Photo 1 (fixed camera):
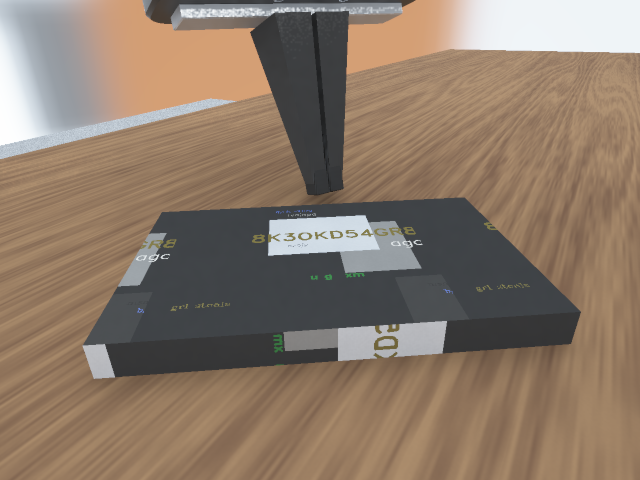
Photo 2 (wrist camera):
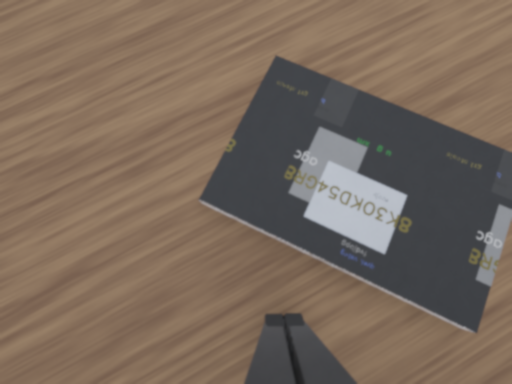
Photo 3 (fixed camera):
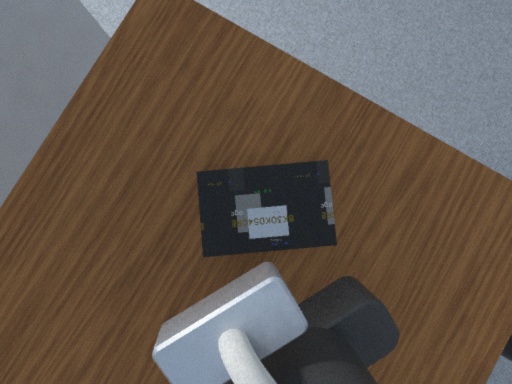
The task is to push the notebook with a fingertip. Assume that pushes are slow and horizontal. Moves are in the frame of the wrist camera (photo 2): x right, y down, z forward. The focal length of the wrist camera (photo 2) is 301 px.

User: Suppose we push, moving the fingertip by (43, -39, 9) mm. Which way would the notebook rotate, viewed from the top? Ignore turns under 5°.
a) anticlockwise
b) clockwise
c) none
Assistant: a
